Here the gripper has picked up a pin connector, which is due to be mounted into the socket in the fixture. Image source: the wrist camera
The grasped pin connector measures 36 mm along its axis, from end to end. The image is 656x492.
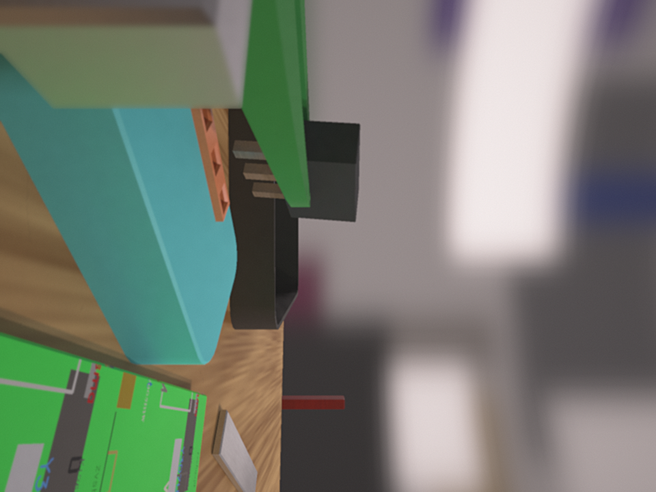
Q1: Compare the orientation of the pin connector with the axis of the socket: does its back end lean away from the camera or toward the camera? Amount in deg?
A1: 6° toward
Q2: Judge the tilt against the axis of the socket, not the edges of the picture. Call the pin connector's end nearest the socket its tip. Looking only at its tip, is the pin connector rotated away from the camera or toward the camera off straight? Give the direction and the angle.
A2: Away from the camera, 6°
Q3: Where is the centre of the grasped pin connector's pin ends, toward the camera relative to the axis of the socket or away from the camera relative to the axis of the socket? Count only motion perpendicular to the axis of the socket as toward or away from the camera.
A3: away
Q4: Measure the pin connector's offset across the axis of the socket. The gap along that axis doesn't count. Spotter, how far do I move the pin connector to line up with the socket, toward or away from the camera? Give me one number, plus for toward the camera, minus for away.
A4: +24.6 mm
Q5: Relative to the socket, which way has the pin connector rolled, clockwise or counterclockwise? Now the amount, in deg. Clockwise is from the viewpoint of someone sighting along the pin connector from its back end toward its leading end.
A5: 29° counterclockwise
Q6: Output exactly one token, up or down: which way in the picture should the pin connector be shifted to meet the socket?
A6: up
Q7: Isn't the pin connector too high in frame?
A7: No
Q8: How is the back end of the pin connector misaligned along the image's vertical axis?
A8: Tilted down
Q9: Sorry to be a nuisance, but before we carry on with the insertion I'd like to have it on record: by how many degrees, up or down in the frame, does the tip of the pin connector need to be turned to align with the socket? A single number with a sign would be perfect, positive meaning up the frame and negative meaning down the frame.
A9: -4°
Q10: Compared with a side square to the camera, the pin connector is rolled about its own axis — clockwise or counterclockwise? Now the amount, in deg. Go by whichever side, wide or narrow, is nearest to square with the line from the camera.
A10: 30° clockwise
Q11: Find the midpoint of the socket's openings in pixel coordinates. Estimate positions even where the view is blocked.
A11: [216, 159]
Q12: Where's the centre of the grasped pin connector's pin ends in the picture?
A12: [245, 171]
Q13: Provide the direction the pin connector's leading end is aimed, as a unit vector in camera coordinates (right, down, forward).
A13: [-0.99, -0.08, 0.08]
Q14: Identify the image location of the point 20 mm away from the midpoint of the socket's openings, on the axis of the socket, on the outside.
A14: [293, 159]
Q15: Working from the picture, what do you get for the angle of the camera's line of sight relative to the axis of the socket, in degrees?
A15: 75
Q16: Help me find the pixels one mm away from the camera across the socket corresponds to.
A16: 1.1
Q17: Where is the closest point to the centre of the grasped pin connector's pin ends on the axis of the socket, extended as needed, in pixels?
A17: [225, 159]
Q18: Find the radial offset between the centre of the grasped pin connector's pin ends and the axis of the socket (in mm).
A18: 24.8
